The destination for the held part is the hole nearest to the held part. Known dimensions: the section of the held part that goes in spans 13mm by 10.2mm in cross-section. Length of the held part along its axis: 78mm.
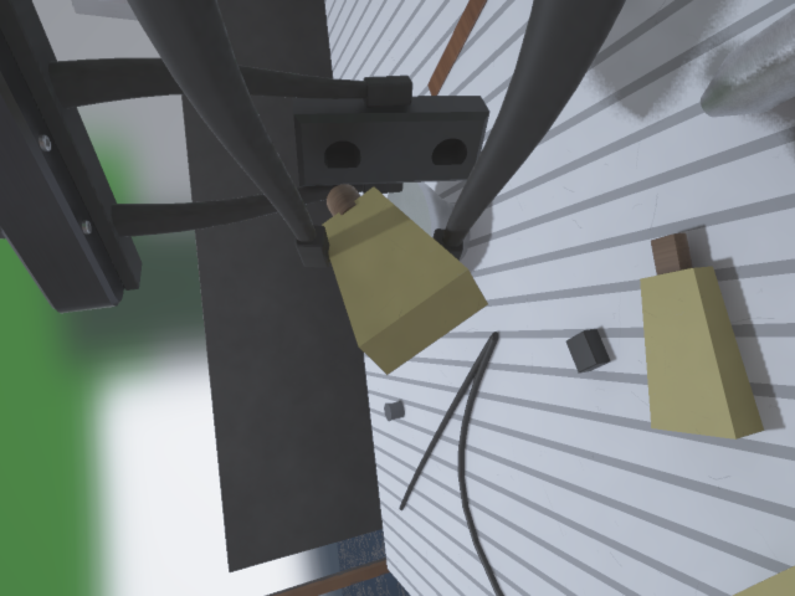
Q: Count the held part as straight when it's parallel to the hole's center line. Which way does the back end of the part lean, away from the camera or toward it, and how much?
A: Toward the camera, 8 degrees.
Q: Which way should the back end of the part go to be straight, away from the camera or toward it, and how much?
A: Away from the camera, 8 degrees.
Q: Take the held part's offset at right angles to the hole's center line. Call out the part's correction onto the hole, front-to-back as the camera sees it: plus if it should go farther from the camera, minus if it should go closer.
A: -7.9 mm
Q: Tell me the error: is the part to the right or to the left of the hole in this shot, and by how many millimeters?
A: To the left, 2.5 millimeters
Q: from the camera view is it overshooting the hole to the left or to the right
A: to the left
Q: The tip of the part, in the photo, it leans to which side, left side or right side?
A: left
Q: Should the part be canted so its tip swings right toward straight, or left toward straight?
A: Right
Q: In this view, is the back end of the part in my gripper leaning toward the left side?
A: No
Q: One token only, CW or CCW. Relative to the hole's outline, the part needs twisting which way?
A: CW
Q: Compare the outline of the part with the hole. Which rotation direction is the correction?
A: Clockwise
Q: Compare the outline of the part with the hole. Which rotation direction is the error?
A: Counterclockwise
